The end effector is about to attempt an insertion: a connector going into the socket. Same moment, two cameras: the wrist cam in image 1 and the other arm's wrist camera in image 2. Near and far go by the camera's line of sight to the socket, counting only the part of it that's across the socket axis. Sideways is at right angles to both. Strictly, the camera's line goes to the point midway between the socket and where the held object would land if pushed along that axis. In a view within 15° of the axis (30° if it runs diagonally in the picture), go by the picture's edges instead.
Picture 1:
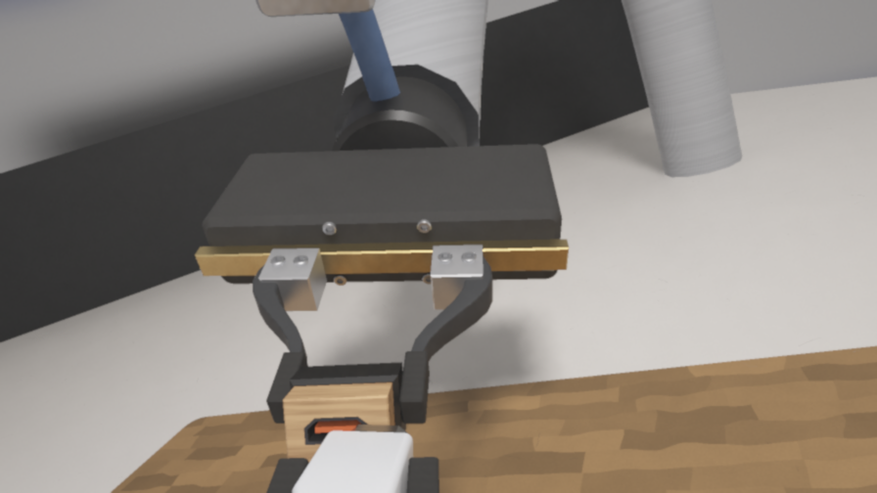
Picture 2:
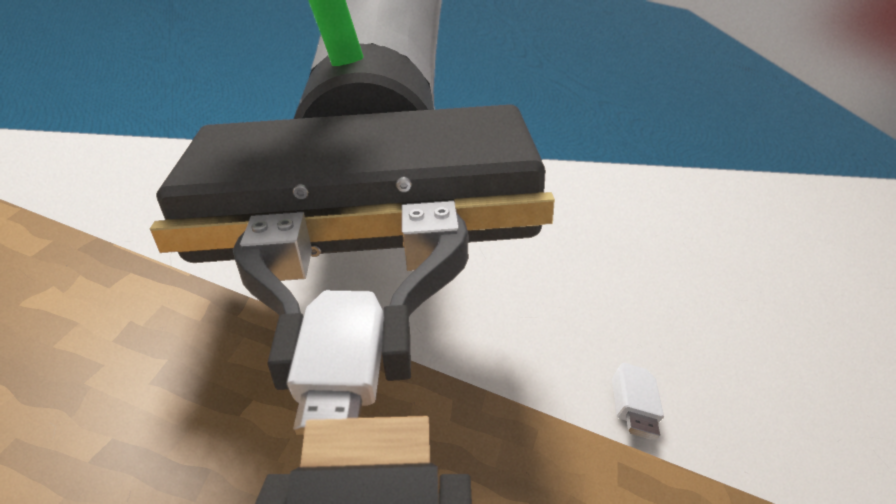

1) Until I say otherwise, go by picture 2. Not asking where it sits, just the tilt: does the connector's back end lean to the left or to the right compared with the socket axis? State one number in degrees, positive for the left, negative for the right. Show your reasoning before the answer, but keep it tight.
Tip at x=324, y=431
30 mm back along its center line: x=345, y=321
If it were straight, that would be at x=335, y=317
The difference has a component of 10.3 px to the right
At about 3.95 px/mm, that's 10.3 / 3.95 = 2.6 mm
Its back end leans asin(2.6 / 30) = 5° that way, so its tip points to the left
Final answer: -5
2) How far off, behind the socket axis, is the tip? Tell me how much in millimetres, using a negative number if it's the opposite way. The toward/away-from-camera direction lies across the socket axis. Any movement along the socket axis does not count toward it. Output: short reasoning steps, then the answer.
Picture 2: tip at x=324, y=431, socket at x=370, y=432
Picture 1: tip at x=379, y=433, socket at x=337, y=430
Let g be the gap along the axis, d the offset away from picture 2's camera, and s the offset to the right in picture 2
s ≈ -10.1 mm
In picture 2 it looks 0.1 mm out along the axis: 0.93 g - 0.37 d - 0.02 s = 0.1
In picture 1 it looks -3.7 mm out along the axis: 0.44 g + 0.71 d + 0.55 s = -3.7
Solving: g = 0.7 mm, d = 2.2 mm
Final answer: +2.2
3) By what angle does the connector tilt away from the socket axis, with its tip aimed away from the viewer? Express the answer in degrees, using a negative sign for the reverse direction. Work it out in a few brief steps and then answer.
Tip at x=324, y=431
30 mm back along its center line: x=345, y=321
If it were straight, that would be at x=335, y=317
The difference has a component of 2.4 px away from the viewer
At about 2.11 px/mm, that's 2.4 / 2.11 = 1.1 mm
Its back end leans asin(1.1 / 30) = 2° that way, so its tip points toward the viewer
Final answer: -2
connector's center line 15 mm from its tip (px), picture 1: x=364, y=465
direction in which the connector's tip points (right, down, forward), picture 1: [0.11, -0.14, 0.98]
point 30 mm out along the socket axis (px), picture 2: x=375, y=317
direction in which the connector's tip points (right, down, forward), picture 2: [-0.04, 0.74, -0.67]
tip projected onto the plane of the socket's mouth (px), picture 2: x=324, y=435
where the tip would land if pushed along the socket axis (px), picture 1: x=379, y=431
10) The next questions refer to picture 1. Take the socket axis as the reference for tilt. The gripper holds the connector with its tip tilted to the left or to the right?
The tip is tilted to the right.
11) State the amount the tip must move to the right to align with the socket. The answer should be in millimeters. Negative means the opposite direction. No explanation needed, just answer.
-9.6
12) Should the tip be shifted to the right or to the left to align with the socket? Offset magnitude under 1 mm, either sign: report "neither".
left
